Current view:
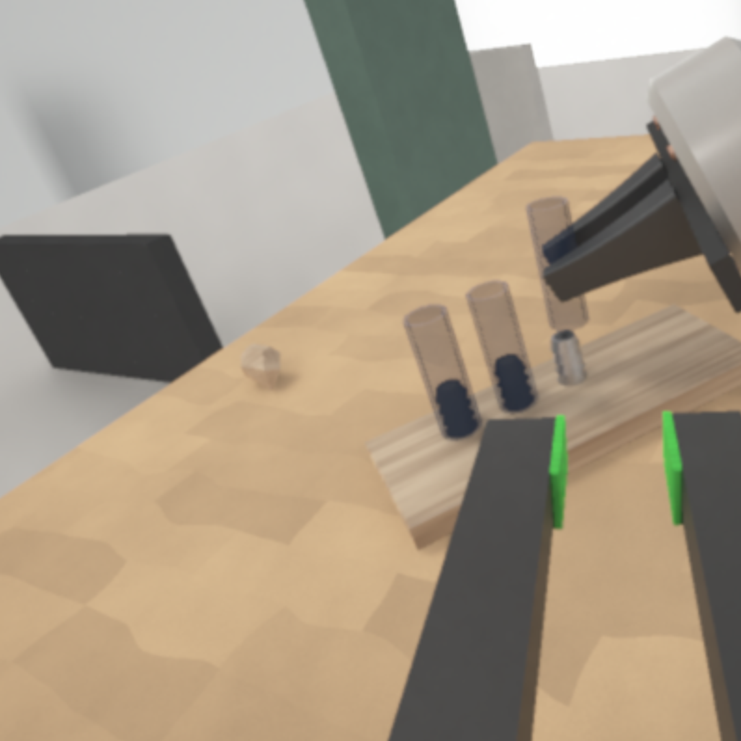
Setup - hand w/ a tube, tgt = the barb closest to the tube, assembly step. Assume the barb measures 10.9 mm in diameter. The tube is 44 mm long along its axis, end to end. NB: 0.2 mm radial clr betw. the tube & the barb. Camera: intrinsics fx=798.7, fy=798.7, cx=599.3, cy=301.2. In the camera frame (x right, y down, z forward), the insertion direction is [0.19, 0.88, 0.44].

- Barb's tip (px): [562, 335]
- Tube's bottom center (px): [569, 322]
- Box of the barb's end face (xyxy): [550, 329, 574, 342]
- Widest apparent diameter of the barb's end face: 24 px
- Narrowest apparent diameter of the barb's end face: 11 px
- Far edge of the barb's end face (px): [561, 330]
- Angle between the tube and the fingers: 68.4°
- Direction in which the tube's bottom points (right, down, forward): [0.15, 0.90, 0.40]
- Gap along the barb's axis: 2.3 mm
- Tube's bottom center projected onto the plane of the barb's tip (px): [570, 328]
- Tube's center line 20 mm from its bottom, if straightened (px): [557, 271]
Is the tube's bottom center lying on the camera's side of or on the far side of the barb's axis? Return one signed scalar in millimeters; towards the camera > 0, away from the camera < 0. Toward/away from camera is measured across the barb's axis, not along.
-4.1
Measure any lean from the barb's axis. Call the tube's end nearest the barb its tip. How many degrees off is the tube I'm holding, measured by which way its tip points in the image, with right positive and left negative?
-2.6°
